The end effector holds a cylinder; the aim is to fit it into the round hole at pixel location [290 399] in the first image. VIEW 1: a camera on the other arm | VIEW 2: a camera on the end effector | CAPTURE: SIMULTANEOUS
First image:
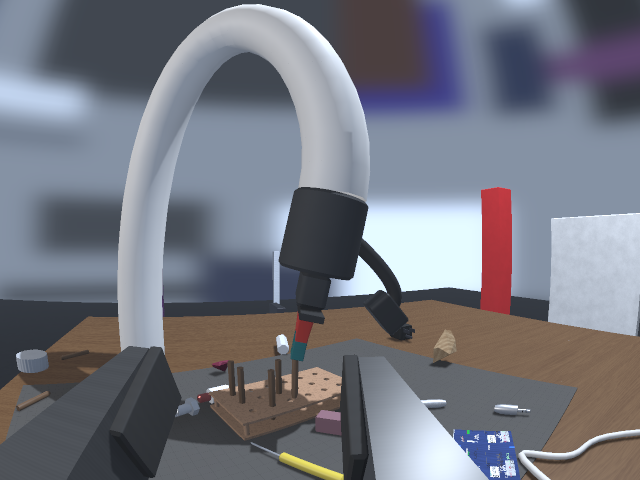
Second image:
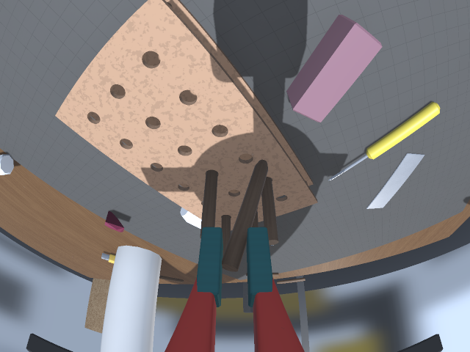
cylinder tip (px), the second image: (263, 162)
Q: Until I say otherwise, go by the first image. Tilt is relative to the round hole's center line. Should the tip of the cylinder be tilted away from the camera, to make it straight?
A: Yes
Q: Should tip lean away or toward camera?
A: away
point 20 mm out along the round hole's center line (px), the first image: (290, 381)
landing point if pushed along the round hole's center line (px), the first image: (294, 403)
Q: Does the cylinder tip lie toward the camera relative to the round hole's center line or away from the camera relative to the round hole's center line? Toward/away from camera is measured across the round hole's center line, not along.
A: toward
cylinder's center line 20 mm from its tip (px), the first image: (294, 377)
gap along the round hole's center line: 6 mm
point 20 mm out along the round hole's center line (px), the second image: (247, 192)
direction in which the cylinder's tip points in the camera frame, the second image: [0.29, -0.71, 0.64]
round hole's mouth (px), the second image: (245, 158)
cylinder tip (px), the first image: (294, 398)
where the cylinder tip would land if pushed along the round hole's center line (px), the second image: (262, 154)
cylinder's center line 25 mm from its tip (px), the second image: (249, 206)
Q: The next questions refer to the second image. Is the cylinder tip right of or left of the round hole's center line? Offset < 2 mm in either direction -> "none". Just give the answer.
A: right
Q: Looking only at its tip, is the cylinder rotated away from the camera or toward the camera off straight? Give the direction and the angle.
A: Away from the camera, 5°
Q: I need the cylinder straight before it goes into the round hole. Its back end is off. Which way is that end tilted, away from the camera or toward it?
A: Toward the camera.
